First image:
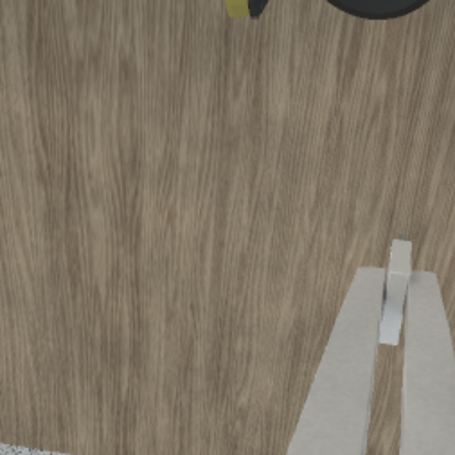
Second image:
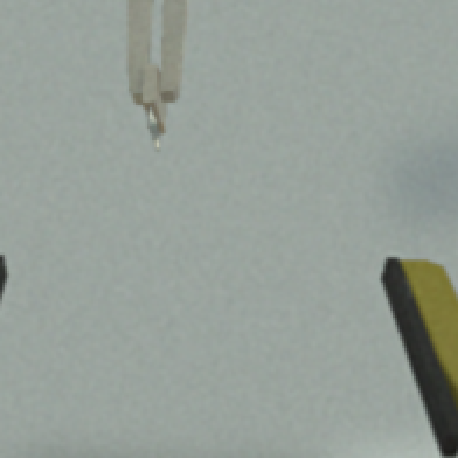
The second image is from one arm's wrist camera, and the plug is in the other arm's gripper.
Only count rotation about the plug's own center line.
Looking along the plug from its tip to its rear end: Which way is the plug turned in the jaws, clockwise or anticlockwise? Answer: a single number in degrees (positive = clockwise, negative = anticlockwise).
-5

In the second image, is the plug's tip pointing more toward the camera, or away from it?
Toward

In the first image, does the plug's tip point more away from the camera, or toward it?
Away
